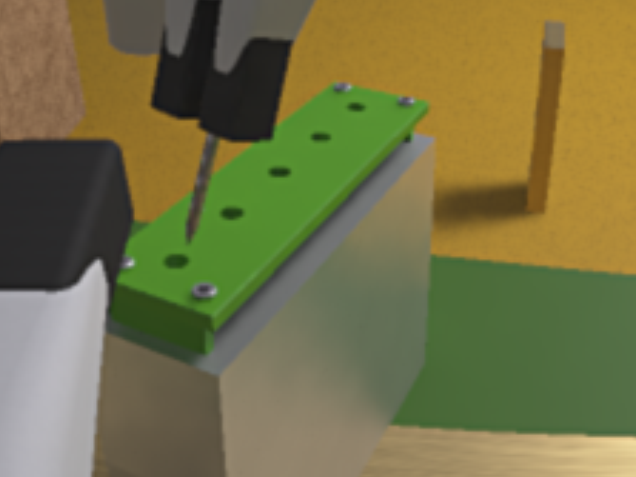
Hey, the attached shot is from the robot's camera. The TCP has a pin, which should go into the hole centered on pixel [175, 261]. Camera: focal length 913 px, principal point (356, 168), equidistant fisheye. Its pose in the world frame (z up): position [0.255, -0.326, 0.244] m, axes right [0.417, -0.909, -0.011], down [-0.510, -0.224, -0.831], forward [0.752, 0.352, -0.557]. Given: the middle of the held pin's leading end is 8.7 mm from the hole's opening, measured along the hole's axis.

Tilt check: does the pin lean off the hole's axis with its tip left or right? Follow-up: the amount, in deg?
16° left

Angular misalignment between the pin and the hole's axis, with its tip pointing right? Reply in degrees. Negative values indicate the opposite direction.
-16

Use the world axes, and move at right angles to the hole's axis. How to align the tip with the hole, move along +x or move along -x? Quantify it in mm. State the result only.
4.7 mm +x

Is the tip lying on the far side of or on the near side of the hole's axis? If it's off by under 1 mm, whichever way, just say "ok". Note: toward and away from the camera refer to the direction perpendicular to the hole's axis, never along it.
Near side

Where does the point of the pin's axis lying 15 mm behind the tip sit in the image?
(203, 175)

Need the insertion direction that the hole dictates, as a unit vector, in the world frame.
[-0.12, 0.00, -0.99]

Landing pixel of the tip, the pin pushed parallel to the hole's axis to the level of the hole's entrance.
(190, 281)

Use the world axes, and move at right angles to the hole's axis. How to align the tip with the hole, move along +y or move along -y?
+y

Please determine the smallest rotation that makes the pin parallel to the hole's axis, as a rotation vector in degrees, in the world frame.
[-7, -17, 1]

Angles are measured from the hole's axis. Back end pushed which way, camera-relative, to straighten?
Toward the camera.

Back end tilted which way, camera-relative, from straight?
Away from the camera.

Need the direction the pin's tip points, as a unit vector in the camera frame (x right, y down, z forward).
[-0.27, 0.93, 0.25]

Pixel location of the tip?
(187, 245)

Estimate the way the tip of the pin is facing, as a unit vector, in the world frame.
[-0.40, 0.12, -0.91]
